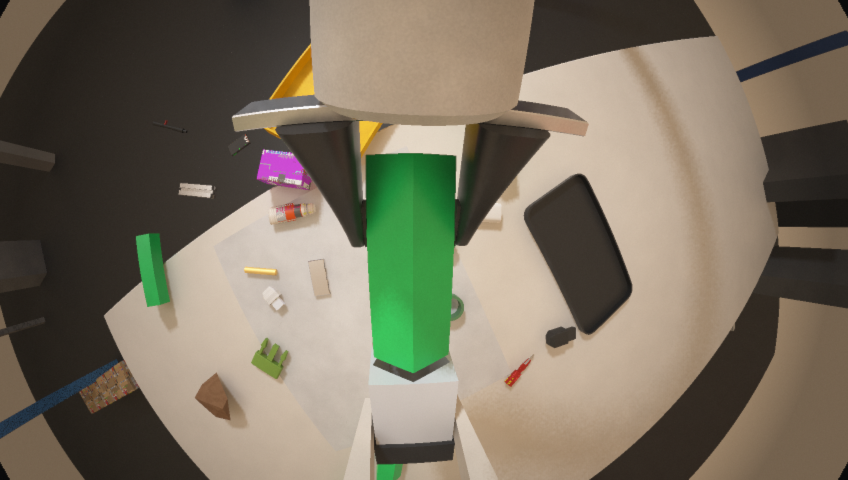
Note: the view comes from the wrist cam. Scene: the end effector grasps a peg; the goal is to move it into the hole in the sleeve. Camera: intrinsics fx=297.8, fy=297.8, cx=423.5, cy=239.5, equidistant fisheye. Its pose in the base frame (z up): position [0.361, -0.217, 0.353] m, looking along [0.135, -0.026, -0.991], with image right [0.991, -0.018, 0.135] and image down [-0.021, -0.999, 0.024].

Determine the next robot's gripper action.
It's lined up and straight, so guide it straight in.

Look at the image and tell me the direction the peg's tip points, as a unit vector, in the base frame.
[0.00, -0.98, -0.21]

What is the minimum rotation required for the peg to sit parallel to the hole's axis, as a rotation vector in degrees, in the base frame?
[0, 0, 0]

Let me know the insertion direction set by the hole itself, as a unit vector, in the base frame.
[0.00, -0.98, -0.21]

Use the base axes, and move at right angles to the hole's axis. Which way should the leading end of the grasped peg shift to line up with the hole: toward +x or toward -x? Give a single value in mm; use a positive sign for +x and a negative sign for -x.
0.0
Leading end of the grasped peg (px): [410, 349]
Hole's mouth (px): [410, 356]
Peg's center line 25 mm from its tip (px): [410, 307]
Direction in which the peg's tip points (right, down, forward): [-0.01, 0.97, 0.24]
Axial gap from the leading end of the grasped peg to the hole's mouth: 4.9 mm
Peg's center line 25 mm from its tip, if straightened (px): [410, 307]
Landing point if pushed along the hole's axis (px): [410, 356]
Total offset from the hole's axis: 0.0 mm
